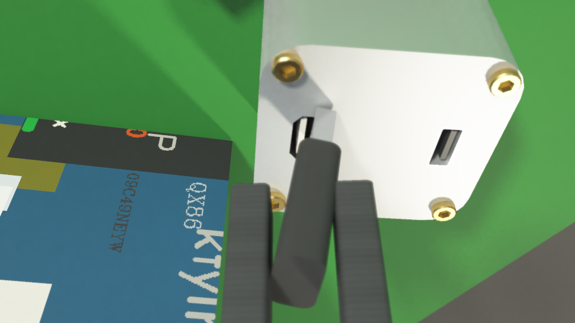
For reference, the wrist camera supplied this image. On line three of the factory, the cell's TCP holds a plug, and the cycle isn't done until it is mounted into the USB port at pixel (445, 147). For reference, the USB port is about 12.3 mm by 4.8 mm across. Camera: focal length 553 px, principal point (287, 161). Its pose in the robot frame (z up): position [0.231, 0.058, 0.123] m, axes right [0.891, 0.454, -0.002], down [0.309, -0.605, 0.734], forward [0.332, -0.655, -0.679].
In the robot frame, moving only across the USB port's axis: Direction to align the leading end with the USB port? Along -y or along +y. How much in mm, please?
+y, 7.2 mm
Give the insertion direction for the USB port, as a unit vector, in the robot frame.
[0.00, 0.00, -1.00]
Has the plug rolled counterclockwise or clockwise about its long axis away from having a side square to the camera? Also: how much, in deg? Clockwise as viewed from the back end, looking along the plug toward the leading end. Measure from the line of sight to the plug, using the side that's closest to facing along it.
clockwise, 3.1°
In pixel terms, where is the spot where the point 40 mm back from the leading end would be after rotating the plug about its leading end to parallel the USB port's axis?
(331, 284)
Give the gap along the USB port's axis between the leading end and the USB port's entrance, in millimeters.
0.8 mm
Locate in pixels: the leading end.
(322, 128)
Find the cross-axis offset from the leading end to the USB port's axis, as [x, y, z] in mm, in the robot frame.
[29.5, 7.2, 0.0]
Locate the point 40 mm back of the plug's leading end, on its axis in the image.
(297, 273)
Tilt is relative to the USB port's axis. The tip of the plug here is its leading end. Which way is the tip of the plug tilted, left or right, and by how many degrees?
Right, 7.5 degrees
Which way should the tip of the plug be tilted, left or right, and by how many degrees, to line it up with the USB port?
Left, 7.5 degrees
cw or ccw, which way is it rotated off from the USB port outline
cw
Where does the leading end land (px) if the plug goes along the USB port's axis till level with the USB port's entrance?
(321, 126)
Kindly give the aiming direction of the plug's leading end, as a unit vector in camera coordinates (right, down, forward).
[0.15, -0.68, 0.72]
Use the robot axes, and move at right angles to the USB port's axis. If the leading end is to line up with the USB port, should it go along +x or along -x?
+x
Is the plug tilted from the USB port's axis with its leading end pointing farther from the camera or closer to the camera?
farther
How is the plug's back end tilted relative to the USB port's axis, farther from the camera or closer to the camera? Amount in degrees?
closer, 6.1°
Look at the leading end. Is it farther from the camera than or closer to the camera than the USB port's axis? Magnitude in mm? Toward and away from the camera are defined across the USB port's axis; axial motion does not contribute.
closer, 13.9 mm
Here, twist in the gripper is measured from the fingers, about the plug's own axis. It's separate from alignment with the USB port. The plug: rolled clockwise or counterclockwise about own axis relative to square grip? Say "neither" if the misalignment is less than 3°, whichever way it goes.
clockwise
